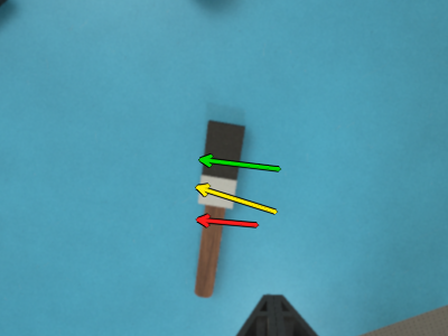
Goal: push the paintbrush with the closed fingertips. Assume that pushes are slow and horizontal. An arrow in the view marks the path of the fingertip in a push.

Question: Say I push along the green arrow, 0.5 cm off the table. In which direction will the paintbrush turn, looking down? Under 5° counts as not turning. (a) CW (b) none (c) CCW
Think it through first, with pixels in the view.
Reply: The push goes from (278, 169) to (201, 159).
In the view, it goes mostly left.
The center of mass is at (215, 207).
The push's line passes above the center of mass.
Pushing left, above the center of mass, turns it counterclockwise.
Answer: c
